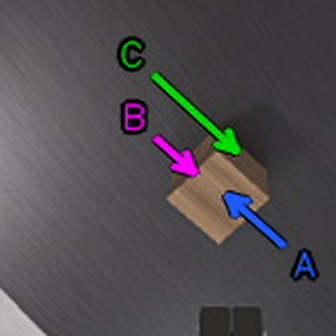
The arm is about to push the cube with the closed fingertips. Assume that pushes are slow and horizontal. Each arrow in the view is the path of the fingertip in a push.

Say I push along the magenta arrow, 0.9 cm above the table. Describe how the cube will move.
It slides, and turns counterclockwise by about 10° (seen from above).
